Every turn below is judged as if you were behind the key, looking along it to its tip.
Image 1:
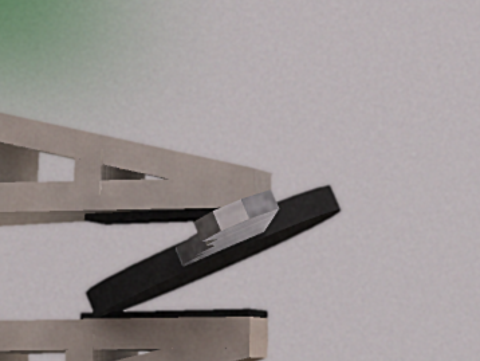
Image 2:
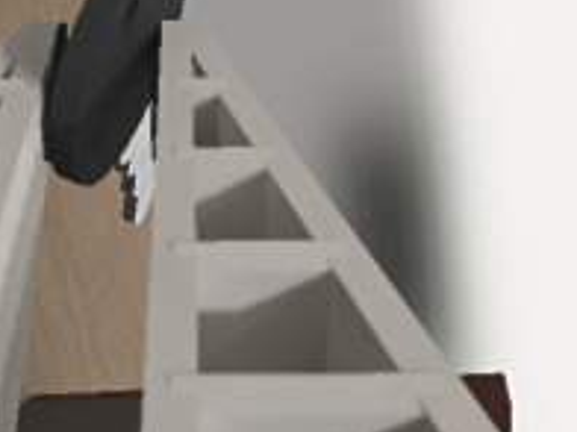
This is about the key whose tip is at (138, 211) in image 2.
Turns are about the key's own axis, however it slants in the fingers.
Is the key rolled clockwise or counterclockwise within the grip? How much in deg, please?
Clockwise, 24 degrees

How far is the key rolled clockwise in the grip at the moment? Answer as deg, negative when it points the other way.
24
